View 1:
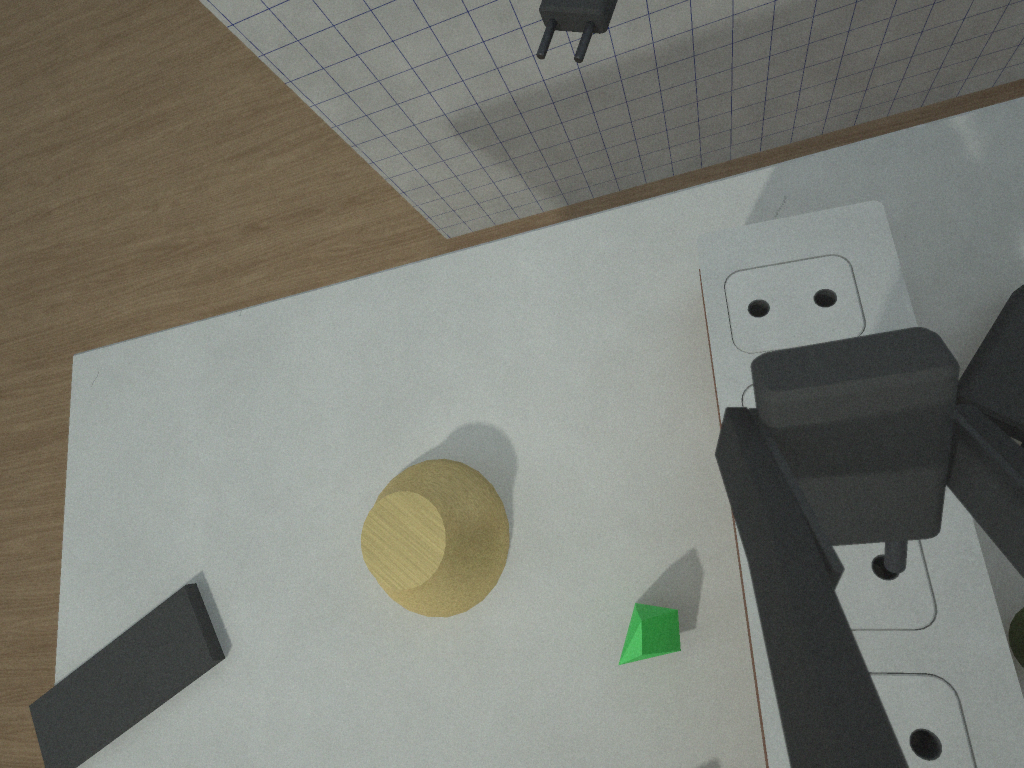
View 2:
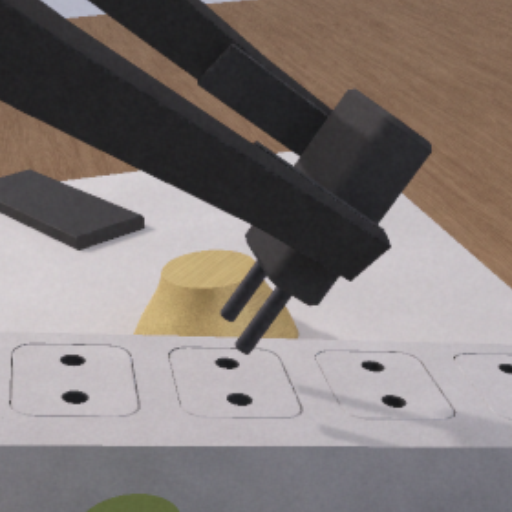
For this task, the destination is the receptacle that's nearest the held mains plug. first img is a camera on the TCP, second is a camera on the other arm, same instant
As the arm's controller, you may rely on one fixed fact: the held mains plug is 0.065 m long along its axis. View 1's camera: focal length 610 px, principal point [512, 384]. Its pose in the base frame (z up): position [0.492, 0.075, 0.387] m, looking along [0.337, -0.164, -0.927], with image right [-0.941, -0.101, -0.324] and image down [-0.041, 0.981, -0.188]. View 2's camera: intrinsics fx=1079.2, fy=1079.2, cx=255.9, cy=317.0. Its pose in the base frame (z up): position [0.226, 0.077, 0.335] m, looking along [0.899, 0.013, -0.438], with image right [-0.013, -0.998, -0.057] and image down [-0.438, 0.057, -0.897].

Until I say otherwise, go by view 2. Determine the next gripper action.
Swing the held mains plug's rear end 28° to the left and 9° nearer to the camera, pivoting on its tip. Shift the held mains plug 1.4 mm to the right. Then push it straight in.
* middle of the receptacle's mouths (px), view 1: [844, 568]
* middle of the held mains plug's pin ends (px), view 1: [850, 569]
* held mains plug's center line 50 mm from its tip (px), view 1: [847, 418]
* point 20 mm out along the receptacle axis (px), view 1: [857, 560]
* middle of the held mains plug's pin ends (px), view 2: [233, 333]
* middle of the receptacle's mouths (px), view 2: [233, 380]
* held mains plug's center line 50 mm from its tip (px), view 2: [353, 167]
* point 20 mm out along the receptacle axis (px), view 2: [242, 308]
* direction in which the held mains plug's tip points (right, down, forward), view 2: [-0.57, 0.79, 0.22]
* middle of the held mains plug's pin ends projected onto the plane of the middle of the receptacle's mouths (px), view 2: [227, 379]
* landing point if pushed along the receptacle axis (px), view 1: [842, 573]

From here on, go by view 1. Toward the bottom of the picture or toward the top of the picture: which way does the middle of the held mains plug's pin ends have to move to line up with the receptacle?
up

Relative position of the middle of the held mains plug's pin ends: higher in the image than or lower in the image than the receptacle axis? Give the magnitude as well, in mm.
lower, 1.3 mm
